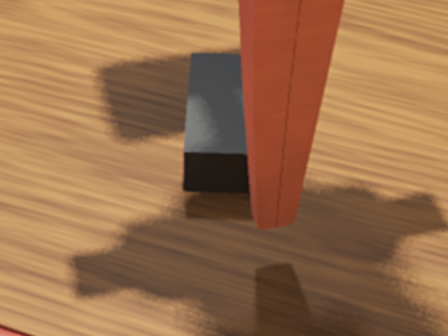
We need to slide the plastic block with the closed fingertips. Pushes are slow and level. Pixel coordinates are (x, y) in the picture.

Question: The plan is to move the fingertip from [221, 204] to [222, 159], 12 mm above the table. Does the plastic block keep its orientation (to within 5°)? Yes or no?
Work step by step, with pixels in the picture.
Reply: In the picture, it goes mostly up.
The center of mass is at [224, 119]. Projected to the push's height, it's at [225, 112].
The push's line passes through the center of mass.
Pushing up, through the center of mass, slides it with almost no turn.
Answer: Yes
